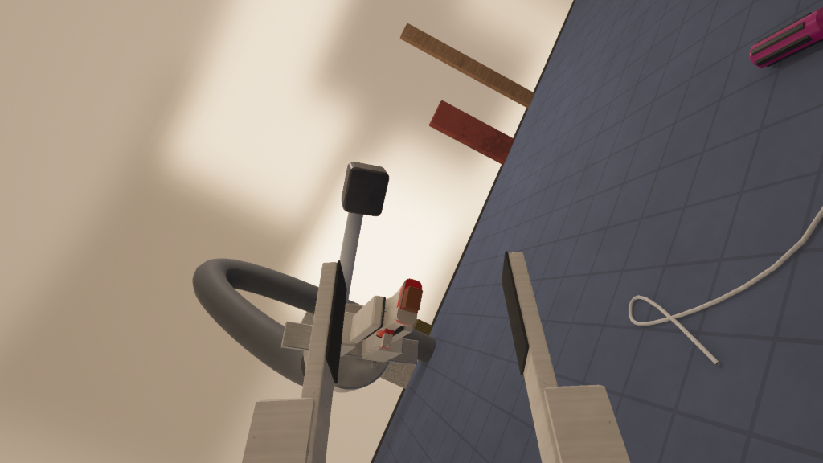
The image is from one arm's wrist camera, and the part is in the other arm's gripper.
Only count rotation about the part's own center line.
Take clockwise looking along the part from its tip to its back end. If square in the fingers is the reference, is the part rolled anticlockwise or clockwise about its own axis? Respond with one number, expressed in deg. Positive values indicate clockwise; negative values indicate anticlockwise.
7

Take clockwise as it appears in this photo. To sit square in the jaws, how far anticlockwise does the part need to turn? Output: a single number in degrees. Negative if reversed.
7

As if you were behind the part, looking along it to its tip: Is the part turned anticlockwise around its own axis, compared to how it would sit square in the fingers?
Yes
